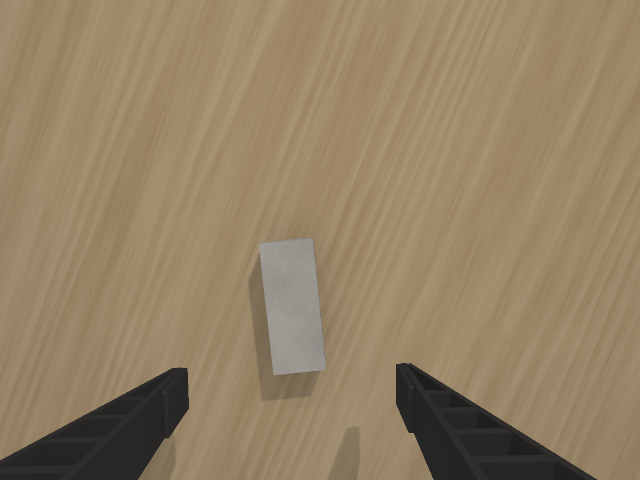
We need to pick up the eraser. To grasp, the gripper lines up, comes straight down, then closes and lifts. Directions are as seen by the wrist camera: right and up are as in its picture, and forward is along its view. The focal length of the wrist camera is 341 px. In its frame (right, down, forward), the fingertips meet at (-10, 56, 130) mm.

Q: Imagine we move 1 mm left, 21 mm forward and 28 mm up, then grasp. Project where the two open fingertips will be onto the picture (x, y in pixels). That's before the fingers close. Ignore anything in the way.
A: (204, 304) and (382, 301)

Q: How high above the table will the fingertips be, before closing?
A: 6 mm

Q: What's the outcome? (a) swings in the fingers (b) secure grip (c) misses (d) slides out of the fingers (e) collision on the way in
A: b

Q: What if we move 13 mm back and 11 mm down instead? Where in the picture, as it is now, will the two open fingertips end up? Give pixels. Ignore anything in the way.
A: (173, 437) and (404, 432)

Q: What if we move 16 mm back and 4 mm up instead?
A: (169, 396) and (406, 391)
